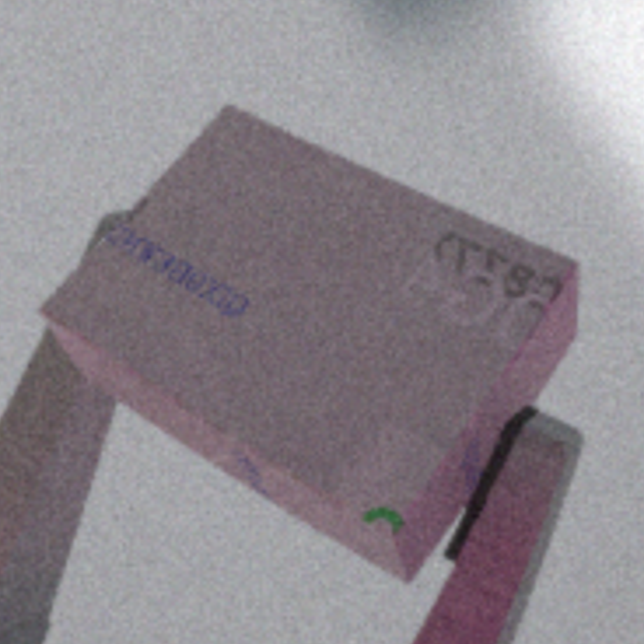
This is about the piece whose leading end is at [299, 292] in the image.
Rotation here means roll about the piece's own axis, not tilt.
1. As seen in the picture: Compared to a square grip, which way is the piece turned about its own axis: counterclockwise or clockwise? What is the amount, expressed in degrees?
clockwise, 2 deg
